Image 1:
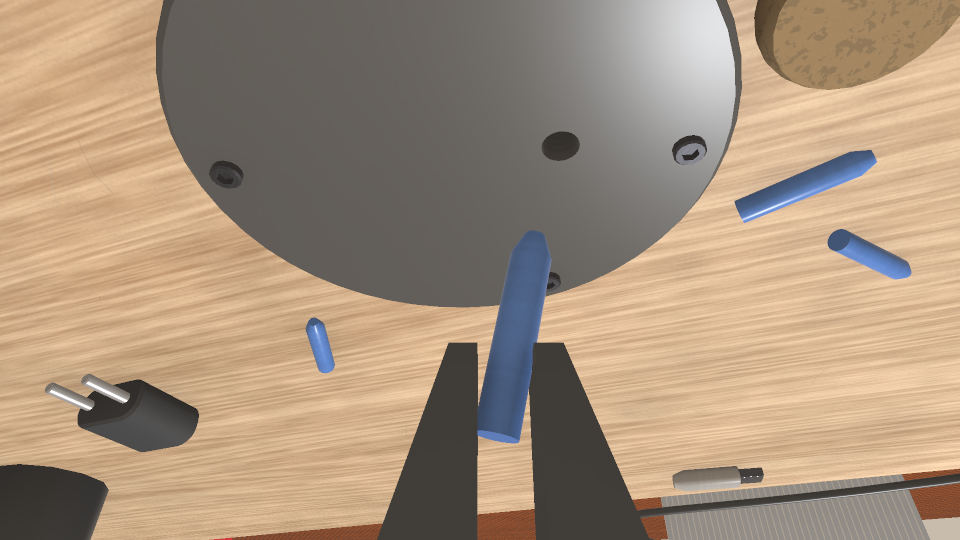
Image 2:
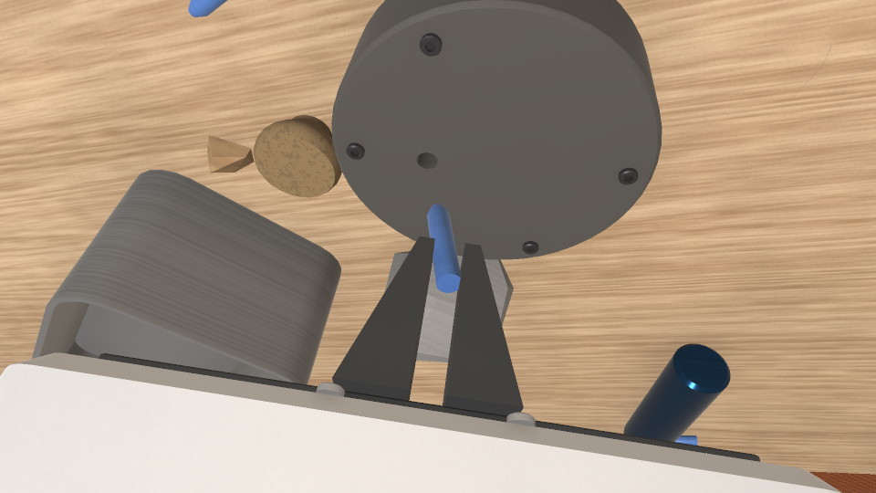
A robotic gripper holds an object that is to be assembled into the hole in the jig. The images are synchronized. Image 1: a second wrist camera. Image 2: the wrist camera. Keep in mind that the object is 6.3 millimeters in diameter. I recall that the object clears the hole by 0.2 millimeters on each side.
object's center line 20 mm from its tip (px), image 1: (511, 358)
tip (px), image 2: (436, 208)
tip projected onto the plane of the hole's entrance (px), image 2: (445, 161)
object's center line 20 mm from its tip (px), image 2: (444, 253)
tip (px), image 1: (535, 235)
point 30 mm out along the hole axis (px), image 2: (412, 233)
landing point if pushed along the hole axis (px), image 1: (528, 149)
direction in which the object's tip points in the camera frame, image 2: [-0.10, -0.64, 0.76]
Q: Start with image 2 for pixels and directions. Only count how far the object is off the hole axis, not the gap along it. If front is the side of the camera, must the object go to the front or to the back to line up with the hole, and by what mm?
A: To the back, 1.1 mm.
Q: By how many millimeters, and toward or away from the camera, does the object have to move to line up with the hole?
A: 1.1 mm away from the camera.
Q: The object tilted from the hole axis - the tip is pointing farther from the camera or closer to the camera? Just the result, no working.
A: farther
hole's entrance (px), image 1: (560, 146)
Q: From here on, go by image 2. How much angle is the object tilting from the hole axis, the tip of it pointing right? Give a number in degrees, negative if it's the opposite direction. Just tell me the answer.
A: -11
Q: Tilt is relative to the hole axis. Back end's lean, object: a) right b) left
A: a
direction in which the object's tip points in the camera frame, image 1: [0.21, -0.88, 0.42]
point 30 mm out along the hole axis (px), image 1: (578, 286)
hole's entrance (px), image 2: (427, 160)
